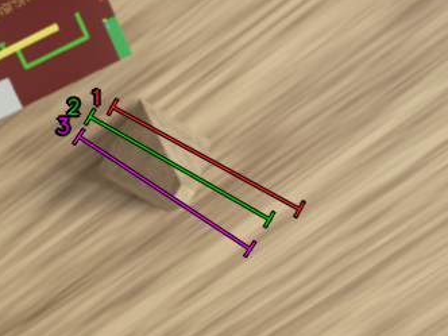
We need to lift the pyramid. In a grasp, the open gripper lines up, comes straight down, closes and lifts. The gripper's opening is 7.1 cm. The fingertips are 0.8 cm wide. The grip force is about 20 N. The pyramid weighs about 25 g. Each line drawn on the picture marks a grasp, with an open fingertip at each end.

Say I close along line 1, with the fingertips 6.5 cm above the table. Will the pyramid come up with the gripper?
No
